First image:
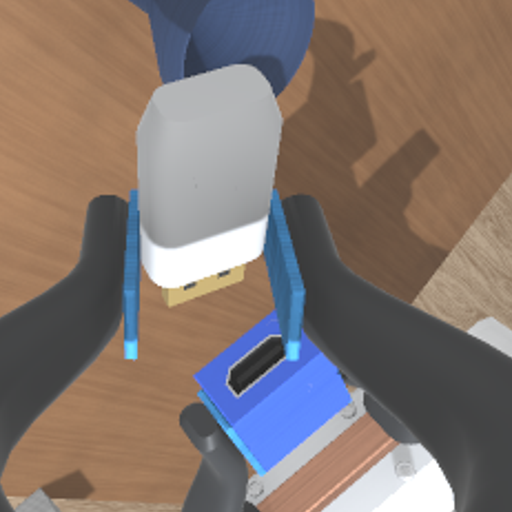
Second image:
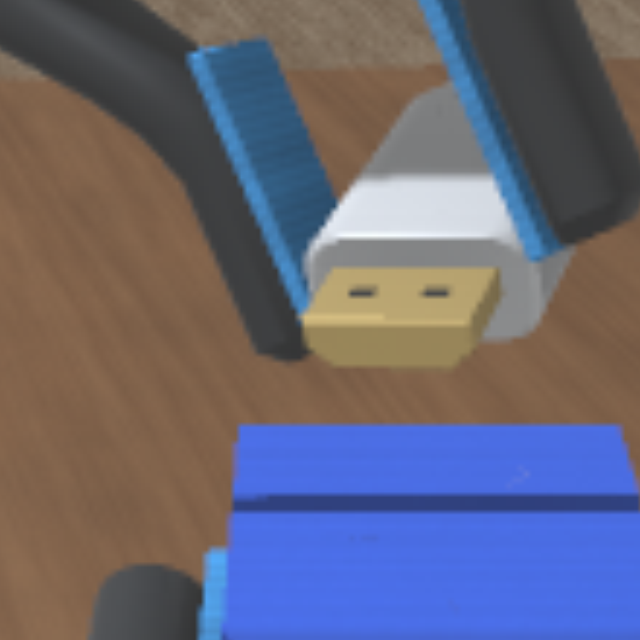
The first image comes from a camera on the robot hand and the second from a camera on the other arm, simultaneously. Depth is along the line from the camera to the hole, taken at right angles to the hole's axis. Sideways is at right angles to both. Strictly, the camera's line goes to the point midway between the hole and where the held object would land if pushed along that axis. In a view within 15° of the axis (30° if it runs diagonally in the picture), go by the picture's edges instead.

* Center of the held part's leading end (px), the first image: [200, 284]
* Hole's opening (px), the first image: [258, 362]
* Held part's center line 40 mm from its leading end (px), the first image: [210, 111]
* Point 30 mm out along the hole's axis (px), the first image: [212, 286]
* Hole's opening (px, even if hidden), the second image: [425, 522]
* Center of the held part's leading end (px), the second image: [387, 345]
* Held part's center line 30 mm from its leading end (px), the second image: [486, 175]
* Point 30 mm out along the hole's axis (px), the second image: [407, 338]
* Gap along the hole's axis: 31 mm
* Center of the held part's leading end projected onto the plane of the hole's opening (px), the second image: [401, 536]
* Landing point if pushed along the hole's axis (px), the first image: [249, 363]
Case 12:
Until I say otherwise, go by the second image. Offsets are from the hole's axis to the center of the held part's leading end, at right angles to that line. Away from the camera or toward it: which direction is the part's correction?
Toward the camera.
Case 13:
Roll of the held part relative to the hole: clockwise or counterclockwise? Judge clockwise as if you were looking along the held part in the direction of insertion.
Clockwise
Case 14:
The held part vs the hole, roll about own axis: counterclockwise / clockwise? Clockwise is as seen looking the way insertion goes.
Clockwise
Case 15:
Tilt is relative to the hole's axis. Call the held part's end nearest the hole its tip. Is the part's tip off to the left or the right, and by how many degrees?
The left, 20°
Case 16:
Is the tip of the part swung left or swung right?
It's swung left.
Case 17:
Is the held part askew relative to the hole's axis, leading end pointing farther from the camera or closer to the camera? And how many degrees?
Farther, 7 degrees
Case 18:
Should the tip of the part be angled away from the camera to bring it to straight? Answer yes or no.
no
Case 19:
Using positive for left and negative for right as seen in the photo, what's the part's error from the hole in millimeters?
+2 mm
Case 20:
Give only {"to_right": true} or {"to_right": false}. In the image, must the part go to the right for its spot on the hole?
{"to_right": true}
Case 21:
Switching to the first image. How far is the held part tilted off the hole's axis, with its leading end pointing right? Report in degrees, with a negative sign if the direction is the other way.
-20
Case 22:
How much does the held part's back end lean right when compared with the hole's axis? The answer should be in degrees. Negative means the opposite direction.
20
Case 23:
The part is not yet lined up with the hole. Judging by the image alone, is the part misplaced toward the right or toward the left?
Toward the left
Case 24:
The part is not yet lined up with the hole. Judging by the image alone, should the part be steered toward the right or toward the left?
Toward the right
